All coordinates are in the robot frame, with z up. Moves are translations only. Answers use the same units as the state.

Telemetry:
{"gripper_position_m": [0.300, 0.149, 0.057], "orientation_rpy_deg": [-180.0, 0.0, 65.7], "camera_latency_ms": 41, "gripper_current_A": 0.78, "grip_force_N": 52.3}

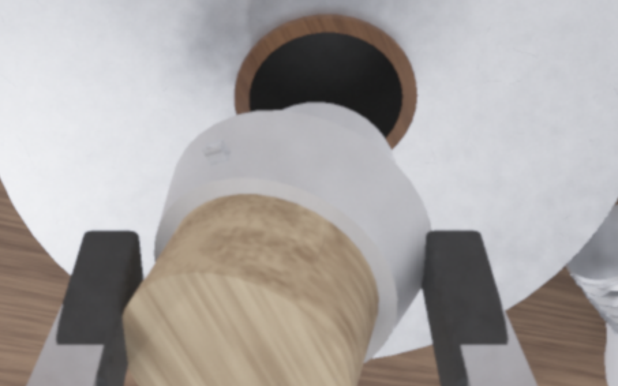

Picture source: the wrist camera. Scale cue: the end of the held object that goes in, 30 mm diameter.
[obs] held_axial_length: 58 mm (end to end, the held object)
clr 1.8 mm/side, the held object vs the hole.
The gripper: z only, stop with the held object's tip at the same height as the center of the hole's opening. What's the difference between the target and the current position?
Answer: [0.000, 0.000, -0.015]
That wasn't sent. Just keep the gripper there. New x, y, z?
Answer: [0.300, 0.149, 0.057]
